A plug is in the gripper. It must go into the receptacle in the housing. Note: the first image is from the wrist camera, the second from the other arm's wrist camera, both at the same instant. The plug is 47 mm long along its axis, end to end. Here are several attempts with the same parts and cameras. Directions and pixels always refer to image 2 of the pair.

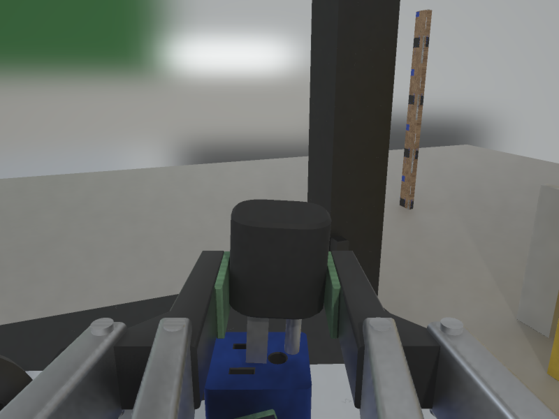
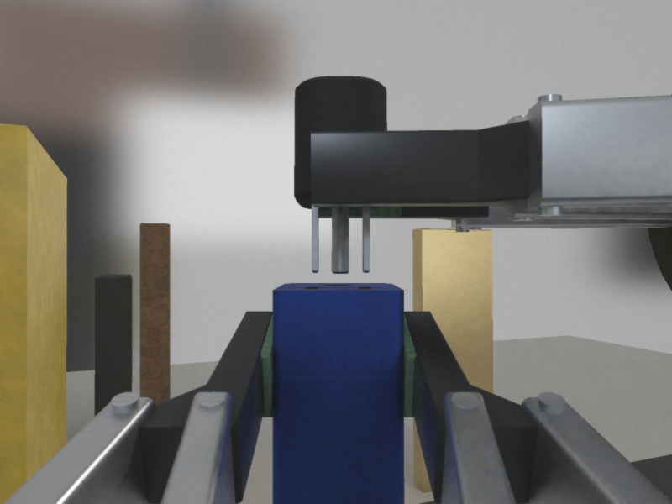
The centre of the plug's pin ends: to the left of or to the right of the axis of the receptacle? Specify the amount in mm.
1 mm right

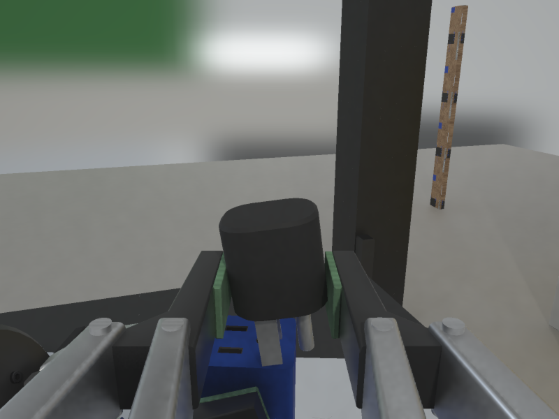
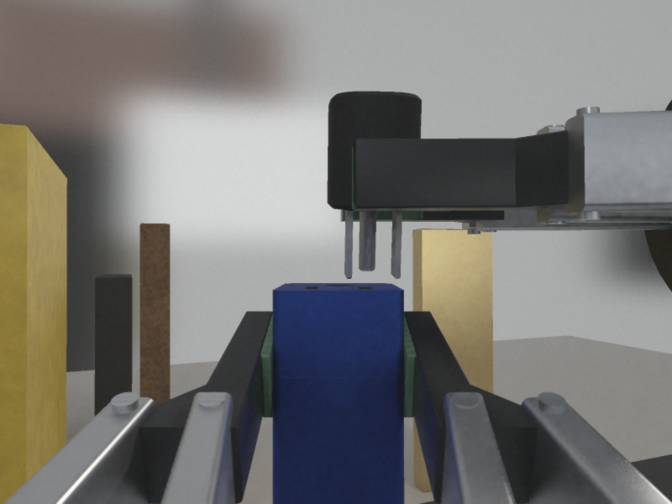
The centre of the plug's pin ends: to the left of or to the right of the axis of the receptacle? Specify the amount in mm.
8 mm right

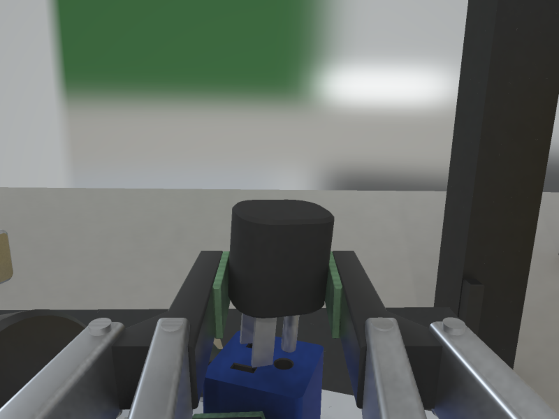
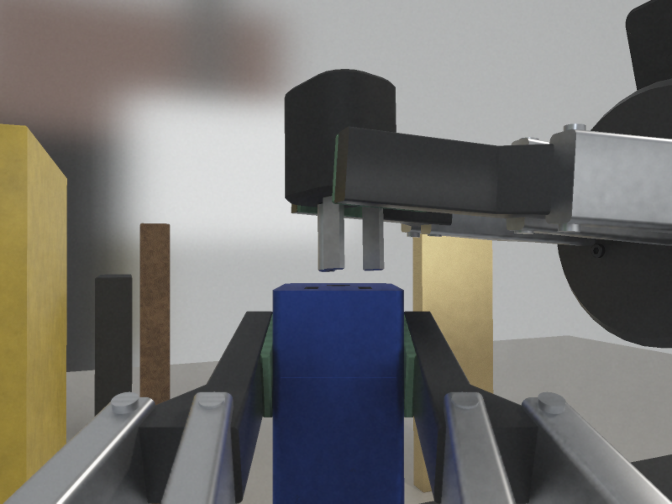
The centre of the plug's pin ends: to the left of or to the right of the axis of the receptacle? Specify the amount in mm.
1 mm right
